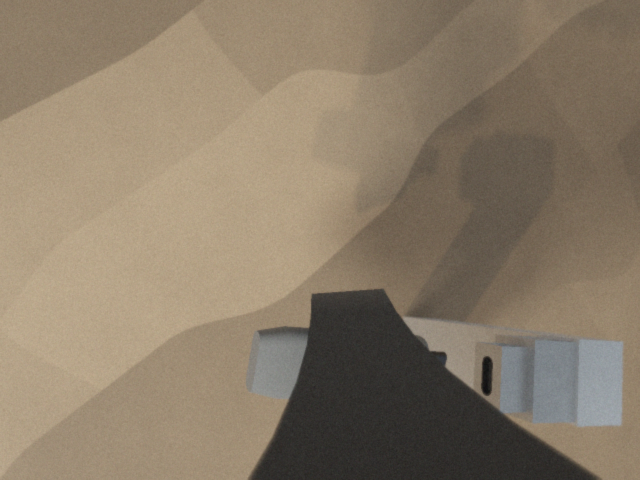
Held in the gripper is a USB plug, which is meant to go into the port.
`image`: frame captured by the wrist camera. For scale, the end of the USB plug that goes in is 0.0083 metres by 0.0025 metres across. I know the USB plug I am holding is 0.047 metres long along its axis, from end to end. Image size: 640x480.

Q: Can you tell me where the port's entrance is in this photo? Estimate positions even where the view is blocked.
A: (487, 375)
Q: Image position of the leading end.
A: (441, 368)
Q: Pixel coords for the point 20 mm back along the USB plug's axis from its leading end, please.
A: (368, 365)
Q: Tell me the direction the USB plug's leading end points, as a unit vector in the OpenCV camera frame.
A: [0.92, 0.12, 0.37]
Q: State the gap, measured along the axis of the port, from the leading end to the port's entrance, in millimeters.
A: 12
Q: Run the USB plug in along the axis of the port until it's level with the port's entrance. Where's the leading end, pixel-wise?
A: (483, 369)
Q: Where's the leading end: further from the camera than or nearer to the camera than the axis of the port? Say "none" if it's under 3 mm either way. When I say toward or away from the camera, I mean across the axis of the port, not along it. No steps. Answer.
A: none
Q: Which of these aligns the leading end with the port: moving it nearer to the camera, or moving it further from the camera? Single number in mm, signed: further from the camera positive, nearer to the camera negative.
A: -1
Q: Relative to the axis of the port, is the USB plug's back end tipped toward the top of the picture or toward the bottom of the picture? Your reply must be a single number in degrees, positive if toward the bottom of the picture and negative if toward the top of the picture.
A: -0.8
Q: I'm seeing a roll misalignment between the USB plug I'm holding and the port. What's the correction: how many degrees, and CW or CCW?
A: 13.4° CCW
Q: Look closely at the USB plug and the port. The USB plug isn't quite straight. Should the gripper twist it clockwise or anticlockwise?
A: anticlockwise
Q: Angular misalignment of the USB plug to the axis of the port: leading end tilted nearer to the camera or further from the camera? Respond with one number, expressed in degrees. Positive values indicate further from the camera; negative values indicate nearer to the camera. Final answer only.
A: 1.9
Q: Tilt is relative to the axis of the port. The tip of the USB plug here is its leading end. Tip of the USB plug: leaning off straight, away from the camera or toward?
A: Away
